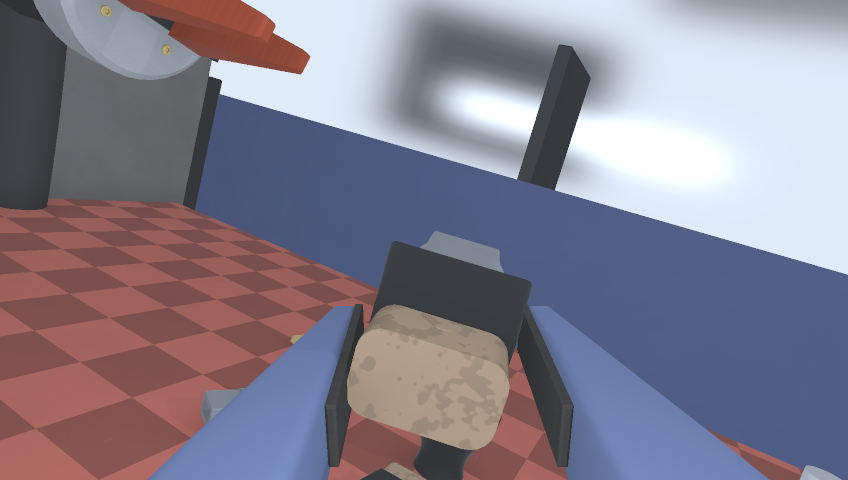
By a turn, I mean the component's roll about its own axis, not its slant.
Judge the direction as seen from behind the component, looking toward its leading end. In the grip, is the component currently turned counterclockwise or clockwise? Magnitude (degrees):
15° clockwise

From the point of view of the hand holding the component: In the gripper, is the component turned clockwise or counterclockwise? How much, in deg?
15° clockwise
